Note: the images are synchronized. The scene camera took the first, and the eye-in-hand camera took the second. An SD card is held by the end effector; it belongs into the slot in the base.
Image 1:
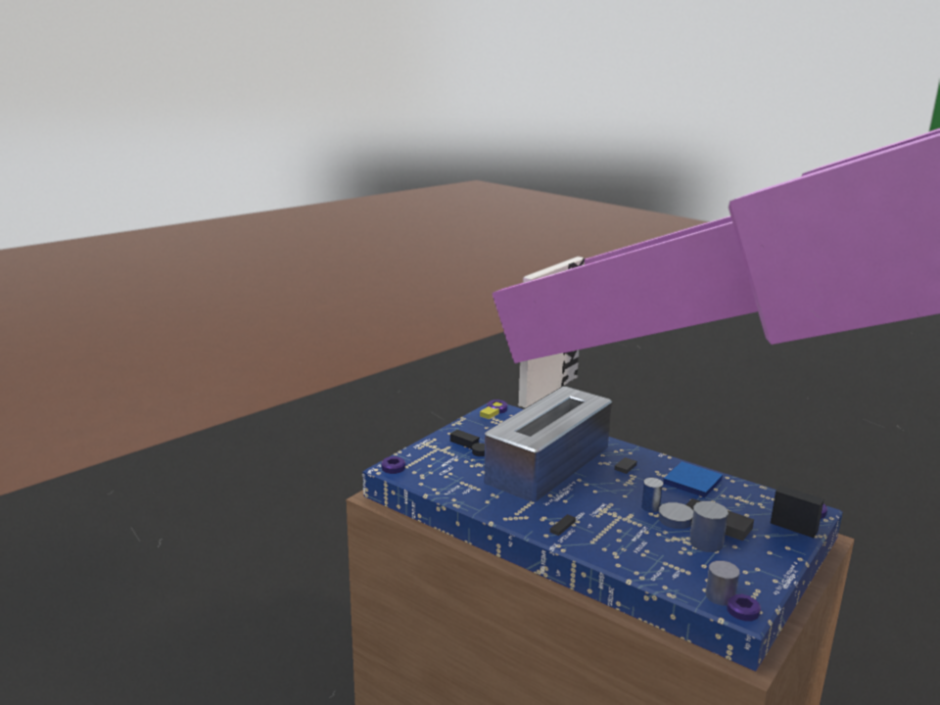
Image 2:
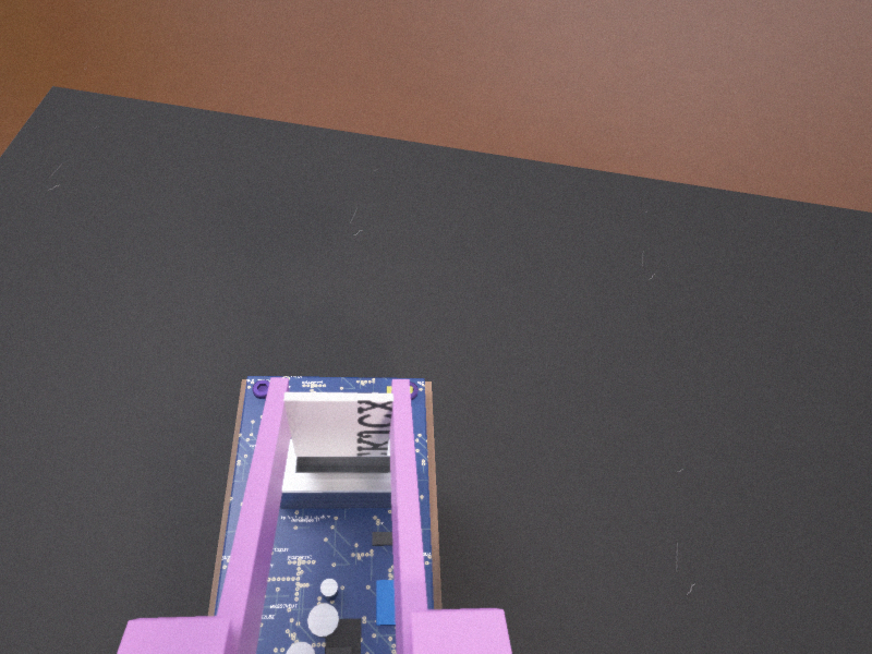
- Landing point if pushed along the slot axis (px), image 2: (342, 462)
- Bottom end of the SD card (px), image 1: (549, 391)
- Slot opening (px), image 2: (345, 464)
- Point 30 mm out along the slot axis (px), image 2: (343, 415)
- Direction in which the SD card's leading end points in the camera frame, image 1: [-0.01, 0.93, 0.36]

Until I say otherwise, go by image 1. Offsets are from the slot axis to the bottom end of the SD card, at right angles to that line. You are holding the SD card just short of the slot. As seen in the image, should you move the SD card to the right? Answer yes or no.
Yes

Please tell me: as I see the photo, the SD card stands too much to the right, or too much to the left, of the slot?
Too much to the left
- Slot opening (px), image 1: (551, 415)
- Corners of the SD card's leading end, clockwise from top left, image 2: (295, 449), (387, 449), (387, 456), (295, 456)
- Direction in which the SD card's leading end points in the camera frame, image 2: [-0.11, 0.56, 0.82]

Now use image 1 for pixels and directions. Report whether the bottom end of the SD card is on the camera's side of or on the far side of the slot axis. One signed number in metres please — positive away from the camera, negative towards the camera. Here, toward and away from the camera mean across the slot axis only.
-0.0005

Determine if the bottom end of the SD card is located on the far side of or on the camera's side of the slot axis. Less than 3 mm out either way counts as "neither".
neither

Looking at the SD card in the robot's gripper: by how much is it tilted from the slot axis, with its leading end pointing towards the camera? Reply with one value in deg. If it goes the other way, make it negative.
0
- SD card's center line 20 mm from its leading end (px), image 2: (340, 419)
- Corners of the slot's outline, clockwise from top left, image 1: (514, 431), (570, 396), (585, 401), (530, 436)
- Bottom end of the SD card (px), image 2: (341, 452)
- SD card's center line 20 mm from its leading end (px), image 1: (553, 315)
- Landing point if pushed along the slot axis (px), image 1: (547, 416)
